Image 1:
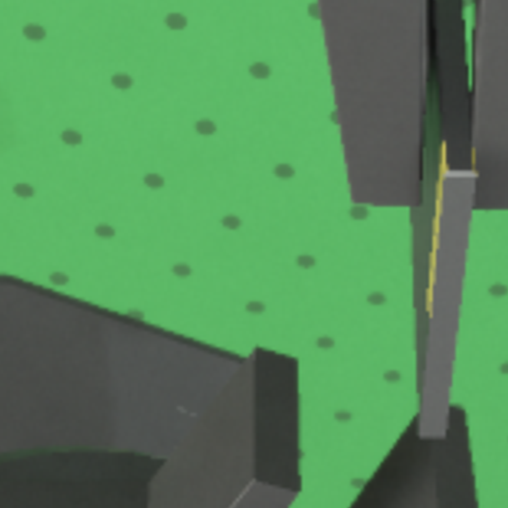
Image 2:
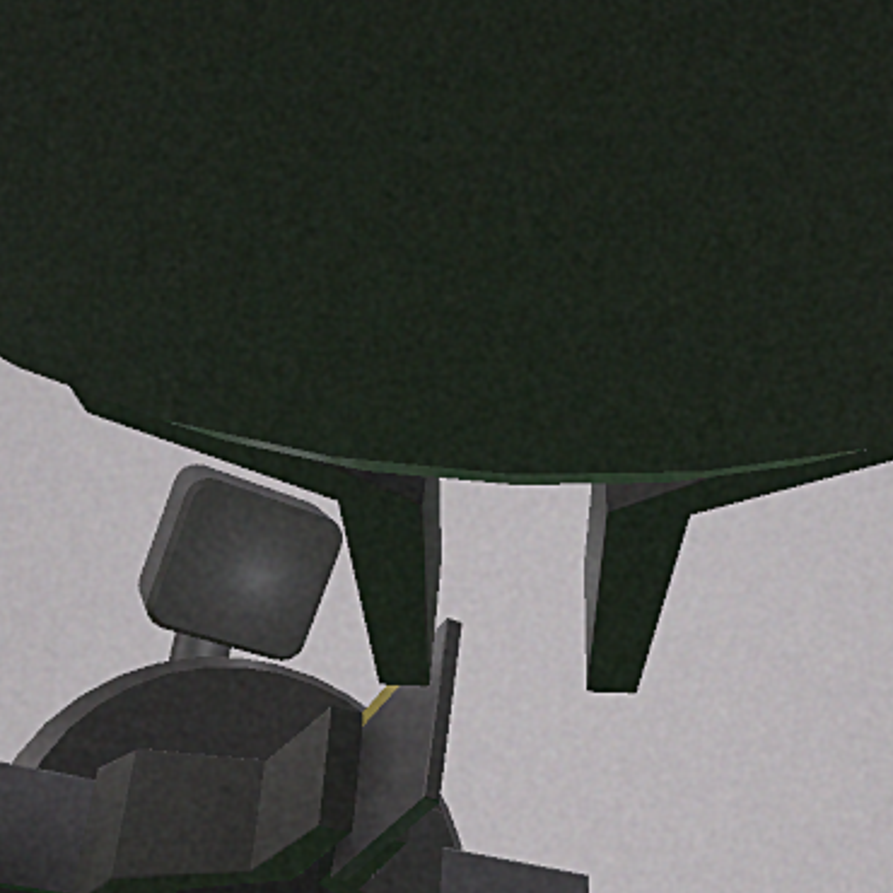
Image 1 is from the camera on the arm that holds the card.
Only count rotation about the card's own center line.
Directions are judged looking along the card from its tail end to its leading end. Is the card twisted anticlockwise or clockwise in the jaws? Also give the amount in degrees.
anticlockwise, 4.2°
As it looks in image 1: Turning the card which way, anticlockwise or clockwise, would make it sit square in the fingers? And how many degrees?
clockwise, 4.2°
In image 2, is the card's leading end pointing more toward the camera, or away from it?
toward
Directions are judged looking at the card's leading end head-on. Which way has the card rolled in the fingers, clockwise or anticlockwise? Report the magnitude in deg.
clockwise, 4.2°
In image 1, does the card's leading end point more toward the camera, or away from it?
away
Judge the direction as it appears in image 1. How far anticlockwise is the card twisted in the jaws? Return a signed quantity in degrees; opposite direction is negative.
+4.2
